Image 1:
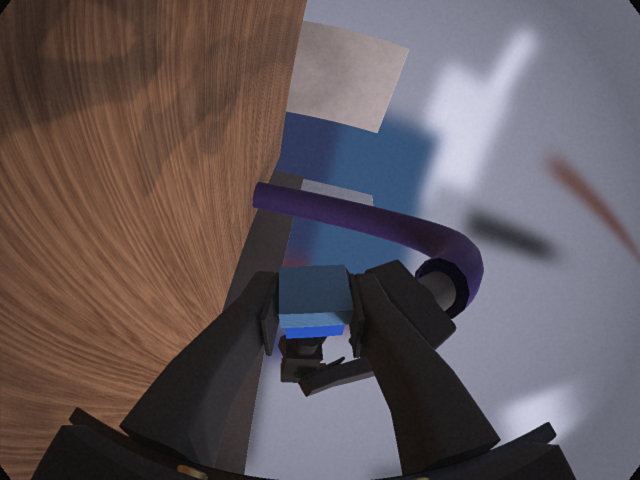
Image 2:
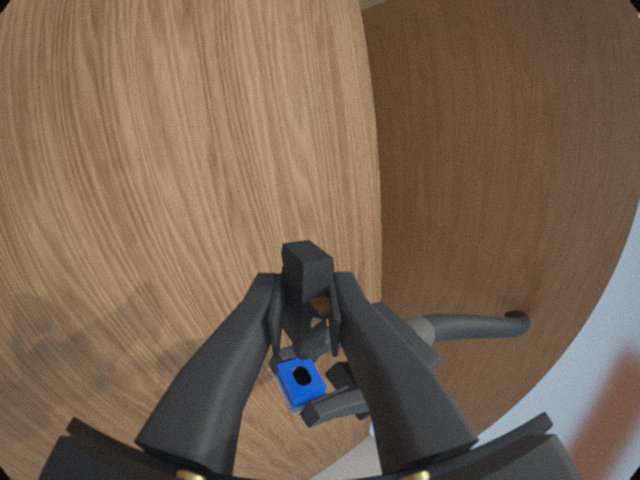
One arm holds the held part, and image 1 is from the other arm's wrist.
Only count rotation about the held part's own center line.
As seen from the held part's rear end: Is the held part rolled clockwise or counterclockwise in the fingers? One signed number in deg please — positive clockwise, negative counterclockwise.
-27
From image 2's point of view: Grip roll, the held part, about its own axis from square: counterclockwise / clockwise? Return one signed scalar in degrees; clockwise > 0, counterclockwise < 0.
-27
